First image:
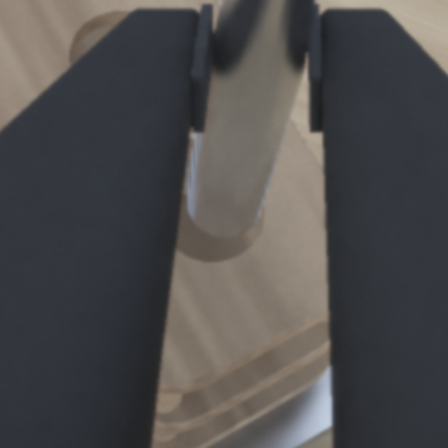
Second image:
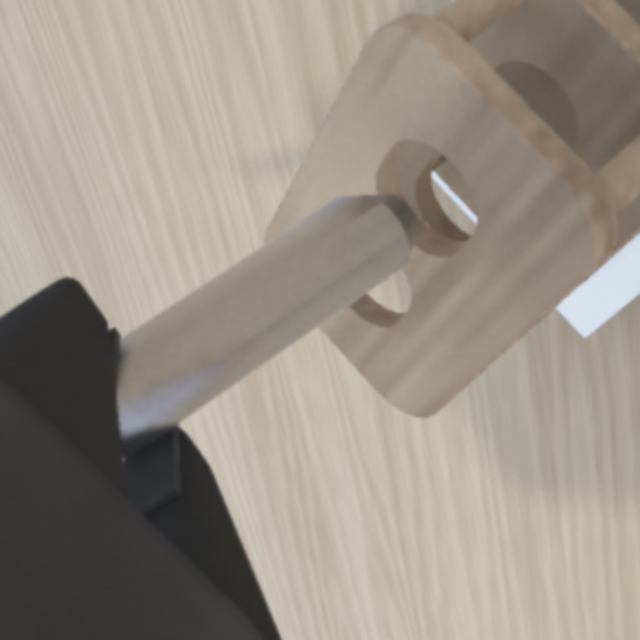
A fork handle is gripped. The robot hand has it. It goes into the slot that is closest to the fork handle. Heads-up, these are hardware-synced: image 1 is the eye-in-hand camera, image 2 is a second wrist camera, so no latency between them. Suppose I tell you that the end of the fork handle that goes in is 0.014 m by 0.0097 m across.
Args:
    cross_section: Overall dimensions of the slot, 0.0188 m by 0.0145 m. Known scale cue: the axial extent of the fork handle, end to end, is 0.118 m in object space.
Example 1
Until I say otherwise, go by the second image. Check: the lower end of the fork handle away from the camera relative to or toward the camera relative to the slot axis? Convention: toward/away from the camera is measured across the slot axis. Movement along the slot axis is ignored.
toward
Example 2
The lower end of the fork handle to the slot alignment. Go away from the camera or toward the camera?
away
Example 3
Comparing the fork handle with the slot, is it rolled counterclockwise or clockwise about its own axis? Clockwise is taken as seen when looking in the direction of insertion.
clockwise
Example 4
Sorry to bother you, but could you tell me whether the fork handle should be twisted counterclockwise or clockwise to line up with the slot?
Counterclockwise
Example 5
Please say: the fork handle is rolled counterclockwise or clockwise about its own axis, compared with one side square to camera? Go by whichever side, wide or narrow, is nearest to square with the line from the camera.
clockwise
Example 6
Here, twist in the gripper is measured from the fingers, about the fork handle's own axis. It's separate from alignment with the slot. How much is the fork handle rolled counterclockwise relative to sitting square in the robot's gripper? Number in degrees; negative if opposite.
0
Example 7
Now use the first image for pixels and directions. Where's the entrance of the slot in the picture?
(204, 198)
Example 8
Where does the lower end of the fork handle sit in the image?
(221, 199)
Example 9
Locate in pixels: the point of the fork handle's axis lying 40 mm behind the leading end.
(260, 44)
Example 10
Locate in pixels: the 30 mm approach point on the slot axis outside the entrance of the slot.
(212, 97)
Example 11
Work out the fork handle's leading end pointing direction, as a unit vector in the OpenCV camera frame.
[-0.17, 0.56, 0.81]
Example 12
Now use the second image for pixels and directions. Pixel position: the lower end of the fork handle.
(393, 216)
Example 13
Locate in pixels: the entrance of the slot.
(424, 199)
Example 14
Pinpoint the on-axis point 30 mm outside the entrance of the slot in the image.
(249, 338)
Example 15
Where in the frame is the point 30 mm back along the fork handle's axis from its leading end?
(198, 347)
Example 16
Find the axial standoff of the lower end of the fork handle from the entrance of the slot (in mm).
7.3 mm
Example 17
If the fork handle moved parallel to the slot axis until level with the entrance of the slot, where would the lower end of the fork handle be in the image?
(434, 183)
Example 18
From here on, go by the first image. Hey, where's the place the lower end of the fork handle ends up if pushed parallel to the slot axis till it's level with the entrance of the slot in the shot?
(219, 221)
